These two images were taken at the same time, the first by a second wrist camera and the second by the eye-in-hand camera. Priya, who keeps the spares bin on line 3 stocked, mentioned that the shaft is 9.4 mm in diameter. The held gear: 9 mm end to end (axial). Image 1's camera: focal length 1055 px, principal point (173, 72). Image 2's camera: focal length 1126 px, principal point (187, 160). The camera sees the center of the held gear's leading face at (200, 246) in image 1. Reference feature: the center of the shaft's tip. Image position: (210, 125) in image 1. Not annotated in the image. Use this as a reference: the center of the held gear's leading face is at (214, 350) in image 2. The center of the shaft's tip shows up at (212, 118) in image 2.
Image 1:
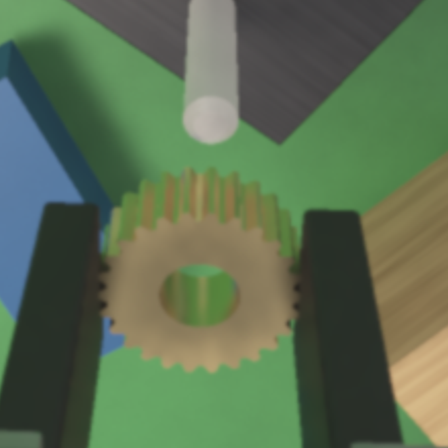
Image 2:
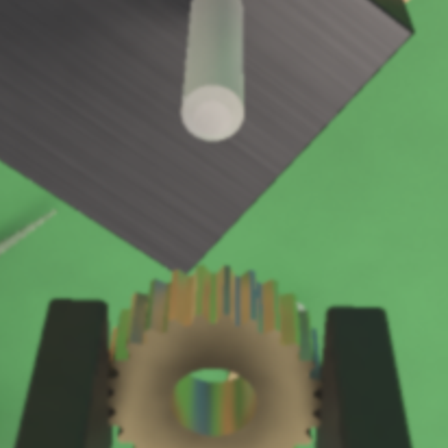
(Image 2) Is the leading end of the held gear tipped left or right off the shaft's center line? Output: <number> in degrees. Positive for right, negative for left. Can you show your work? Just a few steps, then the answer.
Leading end at (214, 350)
10 mm back along its center line: (213, 406)
If it were straight, that would be at (213, 406)
The difference has a component of 0.0 px right
At about 8.88 px/mm, that's 0.0 / 8.88 = 0.0 mm
Its back end leans asin(0.0 / 10) = 0° that way
Answer: 0
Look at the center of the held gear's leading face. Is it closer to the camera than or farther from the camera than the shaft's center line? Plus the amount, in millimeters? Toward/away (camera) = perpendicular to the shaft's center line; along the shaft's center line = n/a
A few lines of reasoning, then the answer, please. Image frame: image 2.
Image 2: leading end at (214, 350), shaft at (212, 118)
Image 1: leading end at (200, 246), shaft at (210, 125)
Let g be the gap along the axis, d the offset away from image 2's camera, and s the offset to the right in image 2
s ≈ 1.3 mm
In image 2 it looks 27.8 mm out along the axis: 0.46 g + 0.89 d - 0.01 s = 27.8
In image 1 it looks 15.5 mm out along the axis: 0.53 g - 0.85 d - 0.02 s = 15.5
Solving: g = 43.4 mm, d = 8.8 mm
Answer: Farther, 8.8 mm
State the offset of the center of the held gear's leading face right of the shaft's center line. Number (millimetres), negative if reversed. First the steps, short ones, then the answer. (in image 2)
Leading end at (214, 350), shaft at (212, 118)
Gap along the axis ≈ 43.5 mm
Pushed straight on, it lands at (219, 170)
Its miss has a component of 8.5 px right
Scale that way ≈ 6.58 px/mm
Offset = 8.5 / 6.58 = 1.3 mm
Answer: +1.3
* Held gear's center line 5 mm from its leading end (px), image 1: (200, 272)
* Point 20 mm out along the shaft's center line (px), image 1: (210, 196)
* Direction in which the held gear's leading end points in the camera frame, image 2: [0.04, -0.49, 0.87]
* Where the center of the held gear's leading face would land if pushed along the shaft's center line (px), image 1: (204, 79)
